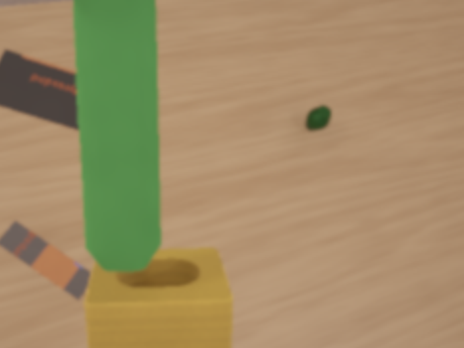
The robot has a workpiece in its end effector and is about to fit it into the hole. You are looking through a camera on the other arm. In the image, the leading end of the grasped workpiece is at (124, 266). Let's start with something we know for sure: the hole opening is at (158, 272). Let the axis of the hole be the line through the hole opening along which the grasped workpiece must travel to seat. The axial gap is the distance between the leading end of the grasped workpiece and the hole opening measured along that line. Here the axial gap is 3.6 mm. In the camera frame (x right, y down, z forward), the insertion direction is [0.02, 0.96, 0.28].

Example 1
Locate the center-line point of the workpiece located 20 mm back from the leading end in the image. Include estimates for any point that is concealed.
(120, 155)

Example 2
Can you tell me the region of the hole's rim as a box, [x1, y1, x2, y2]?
[115, 258, 200, 287]

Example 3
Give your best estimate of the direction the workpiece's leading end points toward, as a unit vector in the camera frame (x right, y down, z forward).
[0.02, 0.98, 0.17]

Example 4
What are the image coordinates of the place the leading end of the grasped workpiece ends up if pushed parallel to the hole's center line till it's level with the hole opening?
(125, 284)

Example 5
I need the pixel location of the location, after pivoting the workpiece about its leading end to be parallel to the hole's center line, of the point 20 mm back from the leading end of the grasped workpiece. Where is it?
(118, 158)

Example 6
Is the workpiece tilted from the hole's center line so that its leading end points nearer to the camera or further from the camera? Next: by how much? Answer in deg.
6° nearer

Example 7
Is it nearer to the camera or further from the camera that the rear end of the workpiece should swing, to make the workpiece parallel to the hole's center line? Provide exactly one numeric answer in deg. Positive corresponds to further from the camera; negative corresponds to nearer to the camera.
-6

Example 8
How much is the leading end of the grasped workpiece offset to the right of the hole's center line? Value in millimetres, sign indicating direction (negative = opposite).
-6.2

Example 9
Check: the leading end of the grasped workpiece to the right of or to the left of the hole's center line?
Left

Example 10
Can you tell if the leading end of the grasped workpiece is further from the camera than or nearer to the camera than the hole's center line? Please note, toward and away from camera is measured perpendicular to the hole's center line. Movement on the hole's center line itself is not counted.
Nearer

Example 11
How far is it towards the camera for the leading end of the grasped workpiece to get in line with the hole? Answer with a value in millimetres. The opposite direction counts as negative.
-3.6

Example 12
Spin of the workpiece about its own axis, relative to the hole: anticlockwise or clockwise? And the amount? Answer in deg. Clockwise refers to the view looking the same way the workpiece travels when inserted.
0°
